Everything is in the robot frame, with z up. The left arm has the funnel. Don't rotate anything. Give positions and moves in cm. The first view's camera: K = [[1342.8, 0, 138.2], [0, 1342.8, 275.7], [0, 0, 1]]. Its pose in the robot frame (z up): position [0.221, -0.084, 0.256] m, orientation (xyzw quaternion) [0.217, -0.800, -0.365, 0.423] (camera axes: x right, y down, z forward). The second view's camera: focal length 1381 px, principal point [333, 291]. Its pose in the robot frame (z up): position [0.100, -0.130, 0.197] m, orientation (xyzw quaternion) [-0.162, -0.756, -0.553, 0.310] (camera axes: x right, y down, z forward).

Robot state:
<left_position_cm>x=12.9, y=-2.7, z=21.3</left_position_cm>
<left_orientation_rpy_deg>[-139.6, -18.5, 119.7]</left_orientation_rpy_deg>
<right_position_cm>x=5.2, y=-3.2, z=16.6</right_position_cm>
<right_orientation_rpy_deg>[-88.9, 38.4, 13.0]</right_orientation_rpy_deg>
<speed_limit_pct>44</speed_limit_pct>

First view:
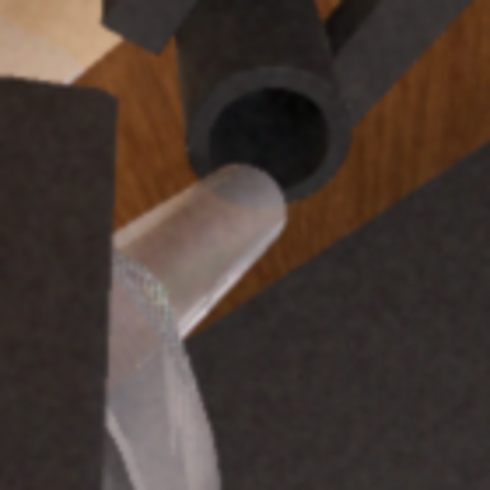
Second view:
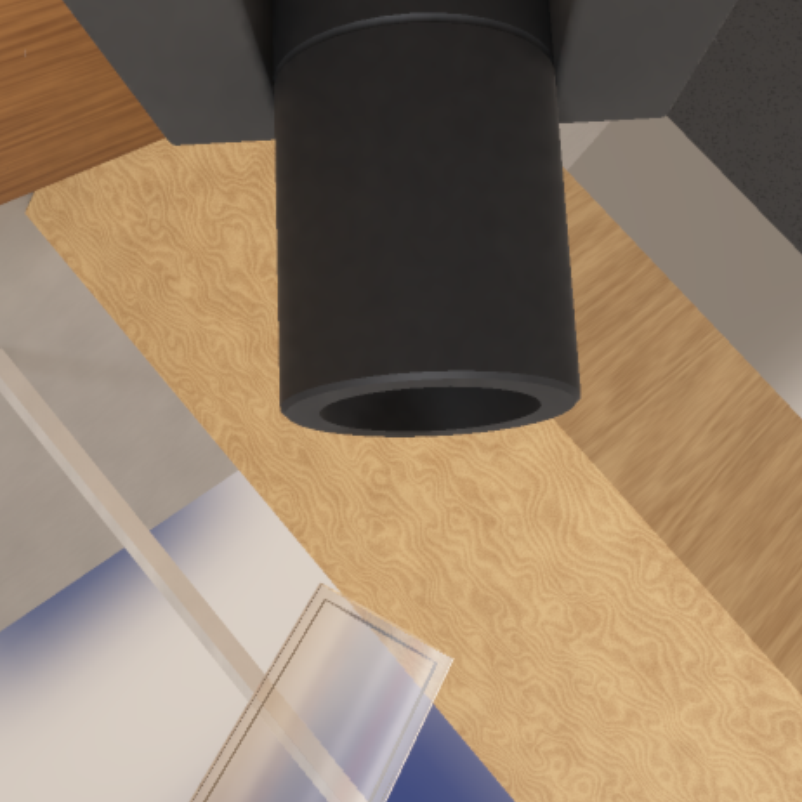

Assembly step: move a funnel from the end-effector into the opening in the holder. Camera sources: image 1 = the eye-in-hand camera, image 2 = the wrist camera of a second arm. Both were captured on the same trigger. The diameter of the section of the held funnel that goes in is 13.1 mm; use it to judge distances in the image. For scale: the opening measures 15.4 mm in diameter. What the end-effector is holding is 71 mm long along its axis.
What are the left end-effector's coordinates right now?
x=12.9, y=-2.7, z=21.3
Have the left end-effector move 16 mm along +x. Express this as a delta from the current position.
x=1.6, y=0.0, z=0.0
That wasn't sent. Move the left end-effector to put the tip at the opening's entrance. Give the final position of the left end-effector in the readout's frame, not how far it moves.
x=11.8, y=-3.1, z=20.4
